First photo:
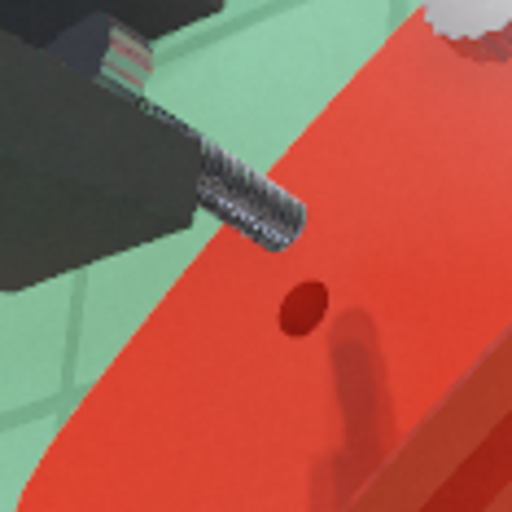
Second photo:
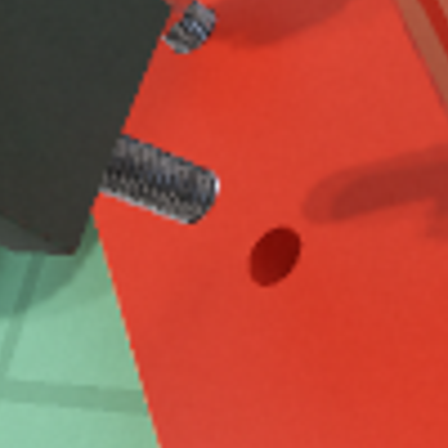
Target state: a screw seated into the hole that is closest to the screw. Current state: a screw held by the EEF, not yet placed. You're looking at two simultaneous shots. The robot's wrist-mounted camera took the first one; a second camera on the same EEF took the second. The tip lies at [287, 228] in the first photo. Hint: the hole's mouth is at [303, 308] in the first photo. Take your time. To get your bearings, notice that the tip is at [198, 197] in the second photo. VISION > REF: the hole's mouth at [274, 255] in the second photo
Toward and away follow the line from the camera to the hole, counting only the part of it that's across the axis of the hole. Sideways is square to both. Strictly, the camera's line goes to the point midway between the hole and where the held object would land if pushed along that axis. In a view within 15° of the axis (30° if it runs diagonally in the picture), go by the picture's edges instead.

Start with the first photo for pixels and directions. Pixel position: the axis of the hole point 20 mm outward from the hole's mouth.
[141, 216]

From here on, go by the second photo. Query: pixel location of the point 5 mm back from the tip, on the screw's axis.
[152, 178]

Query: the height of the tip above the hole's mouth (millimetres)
6

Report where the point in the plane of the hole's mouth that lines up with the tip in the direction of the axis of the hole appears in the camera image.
[245, 226]

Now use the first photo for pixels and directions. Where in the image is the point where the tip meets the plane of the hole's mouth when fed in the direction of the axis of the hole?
[331, 256]

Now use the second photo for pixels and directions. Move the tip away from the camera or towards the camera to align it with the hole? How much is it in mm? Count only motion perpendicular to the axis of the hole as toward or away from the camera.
5 mm towards

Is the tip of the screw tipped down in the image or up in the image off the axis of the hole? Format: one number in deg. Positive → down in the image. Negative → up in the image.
-7

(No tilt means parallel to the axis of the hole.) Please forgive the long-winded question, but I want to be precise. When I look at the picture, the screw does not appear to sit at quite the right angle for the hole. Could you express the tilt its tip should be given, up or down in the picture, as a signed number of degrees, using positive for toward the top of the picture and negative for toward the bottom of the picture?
-7°

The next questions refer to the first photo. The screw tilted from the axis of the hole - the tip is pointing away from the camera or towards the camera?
towards

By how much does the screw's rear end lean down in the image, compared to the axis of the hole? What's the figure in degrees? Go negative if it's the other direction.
-1
